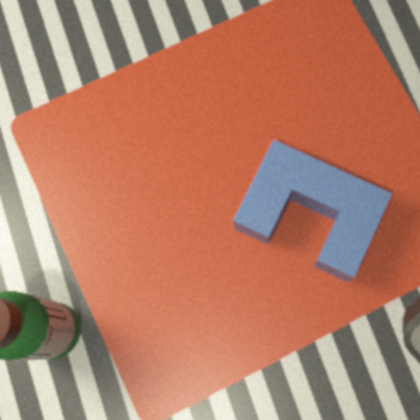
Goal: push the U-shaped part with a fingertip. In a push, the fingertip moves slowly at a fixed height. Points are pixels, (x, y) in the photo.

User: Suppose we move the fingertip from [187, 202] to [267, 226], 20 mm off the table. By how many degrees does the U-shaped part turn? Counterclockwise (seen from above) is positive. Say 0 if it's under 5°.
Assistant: 15

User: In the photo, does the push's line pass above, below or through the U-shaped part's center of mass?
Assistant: Below it

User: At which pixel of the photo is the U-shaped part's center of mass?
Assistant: [313, 206]

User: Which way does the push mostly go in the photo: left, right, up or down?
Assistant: right
